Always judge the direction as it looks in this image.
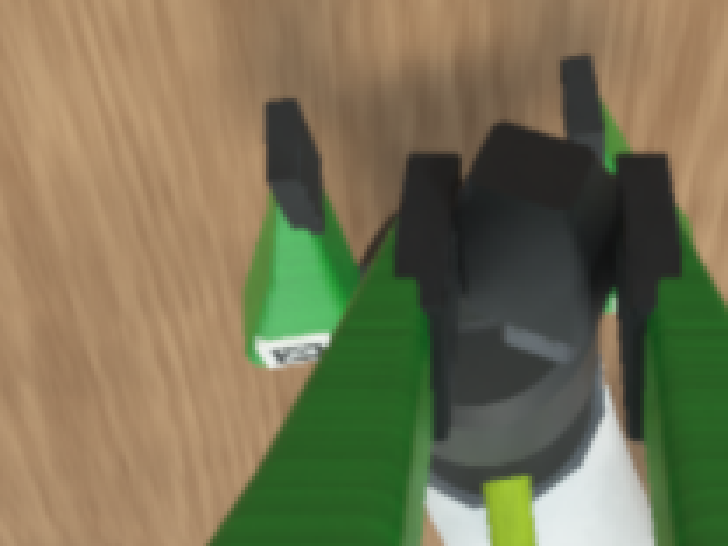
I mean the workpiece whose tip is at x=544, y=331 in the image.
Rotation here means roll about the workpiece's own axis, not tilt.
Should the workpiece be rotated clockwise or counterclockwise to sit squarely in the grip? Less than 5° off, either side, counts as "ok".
counterclockwise
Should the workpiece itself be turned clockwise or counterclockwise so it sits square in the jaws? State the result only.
counterclockwise
